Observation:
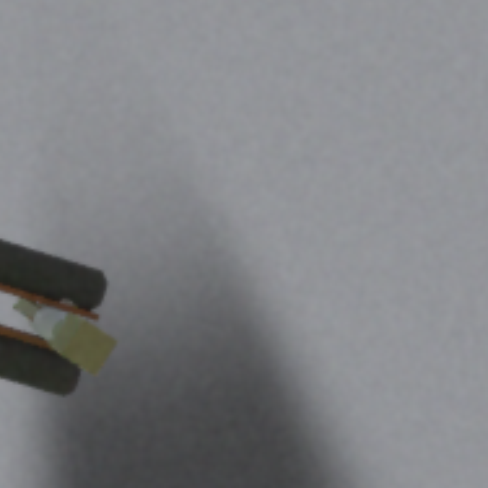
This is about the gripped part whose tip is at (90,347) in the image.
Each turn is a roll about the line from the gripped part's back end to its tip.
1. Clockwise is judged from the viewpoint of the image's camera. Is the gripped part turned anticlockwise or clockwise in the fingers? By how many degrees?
16° clockwise
